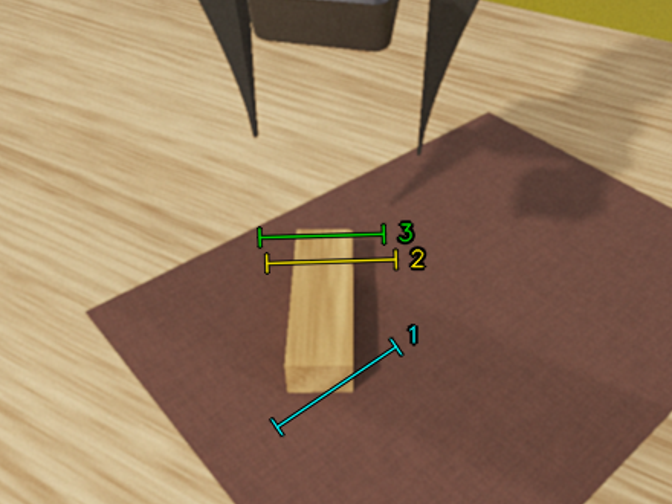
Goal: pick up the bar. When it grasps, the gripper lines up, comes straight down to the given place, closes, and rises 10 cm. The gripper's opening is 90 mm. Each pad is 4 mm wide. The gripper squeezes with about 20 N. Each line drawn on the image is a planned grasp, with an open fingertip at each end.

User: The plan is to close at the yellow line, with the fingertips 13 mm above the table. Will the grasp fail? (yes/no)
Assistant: no
